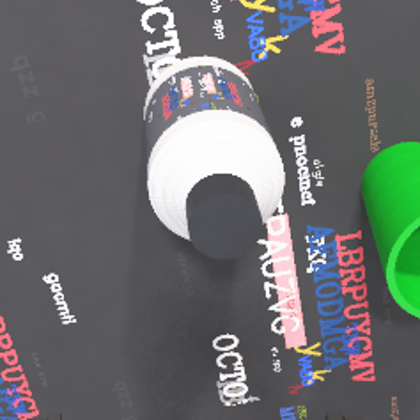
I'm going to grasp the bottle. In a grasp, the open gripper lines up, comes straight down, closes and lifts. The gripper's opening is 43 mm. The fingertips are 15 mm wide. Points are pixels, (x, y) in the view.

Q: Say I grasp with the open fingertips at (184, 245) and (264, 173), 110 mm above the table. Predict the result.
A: It's held firmly, and lifts cleanly.
